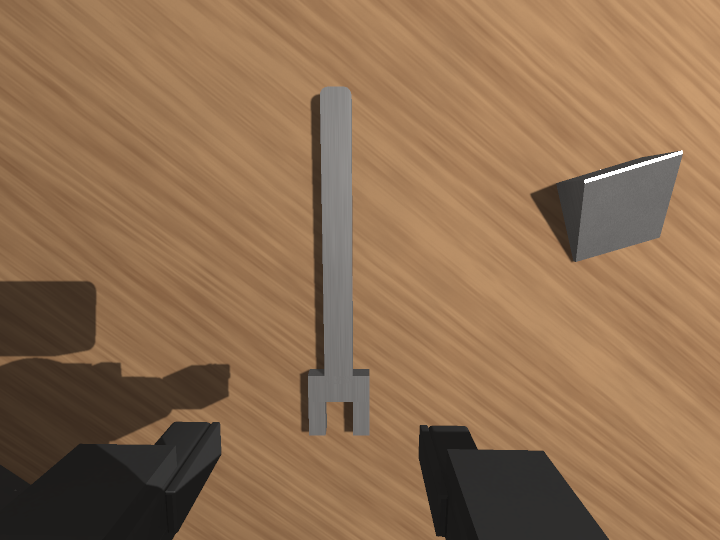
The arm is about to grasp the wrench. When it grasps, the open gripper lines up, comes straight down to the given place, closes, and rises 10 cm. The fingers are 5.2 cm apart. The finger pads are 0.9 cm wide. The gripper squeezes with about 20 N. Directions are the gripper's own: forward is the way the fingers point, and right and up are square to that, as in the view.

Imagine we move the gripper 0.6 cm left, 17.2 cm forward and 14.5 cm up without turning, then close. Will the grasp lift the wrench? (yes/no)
no

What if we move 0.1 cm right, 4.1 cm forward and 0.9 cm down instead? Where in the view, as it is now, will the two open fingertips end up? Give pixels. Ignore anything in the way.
(262, 397) and (404, 399)

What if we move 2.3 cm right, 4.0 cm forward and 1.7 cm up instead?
(323, 329) and (470, 331)

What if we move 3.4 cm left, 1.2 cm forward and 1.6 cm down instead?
(122, 462) and (296, 465)

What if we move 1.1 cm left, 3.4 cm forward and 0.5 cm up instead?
(223, 369) and (374, 371)

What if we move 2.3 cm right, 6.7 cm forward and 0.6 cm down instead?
(328, 363) and (449, 364)

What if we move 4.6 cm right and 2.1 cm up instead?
(396, 365) and (600, 368)

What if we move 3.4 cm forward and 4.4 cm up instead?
(251, 257) and (409, 259)

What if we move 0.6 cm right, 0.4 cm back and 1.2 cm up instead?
(238, 402) and (445, 405)
